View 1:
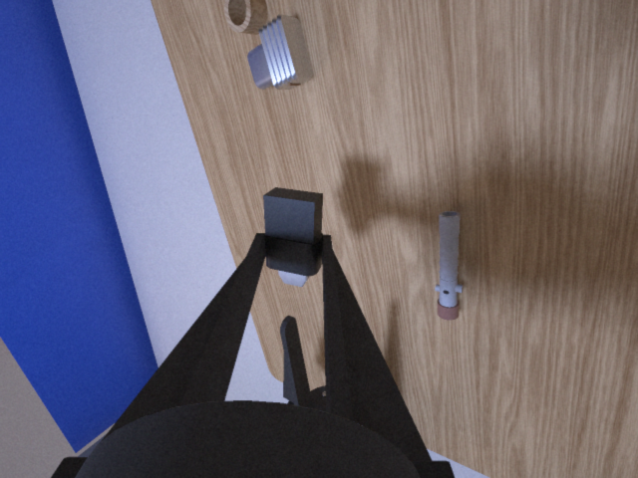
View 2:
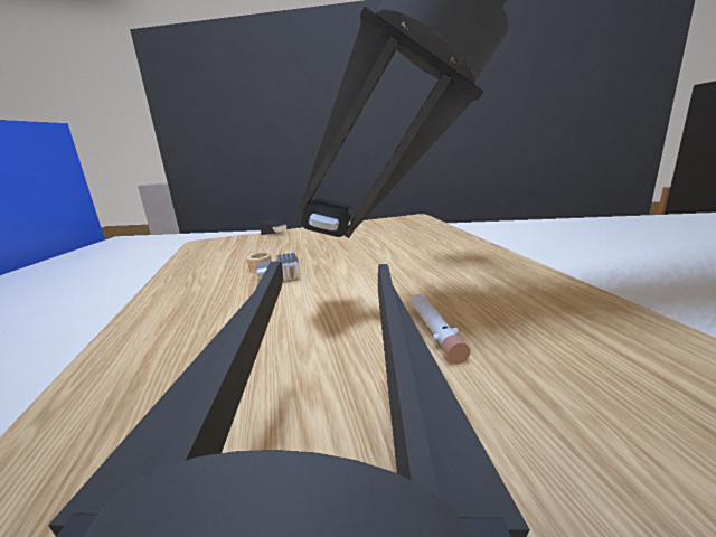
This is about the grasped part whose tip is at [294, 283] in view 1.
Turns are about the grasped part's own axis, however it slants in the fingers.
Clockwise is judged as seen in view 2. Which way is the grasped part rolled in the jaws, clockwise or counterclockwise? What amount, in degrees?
18° counterclockwise
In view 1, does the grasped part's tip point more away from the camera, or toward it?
Away
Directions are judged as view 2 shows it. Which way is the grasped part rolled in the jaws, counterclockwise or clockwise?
Counterclockwise
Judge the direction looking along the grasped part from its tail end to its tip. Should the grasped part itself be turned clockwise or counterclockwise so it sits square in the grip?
Counterclockwise
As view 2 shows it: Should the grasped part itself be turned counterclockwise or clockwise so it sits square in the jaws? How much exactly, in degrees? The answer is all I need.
18° clockwise
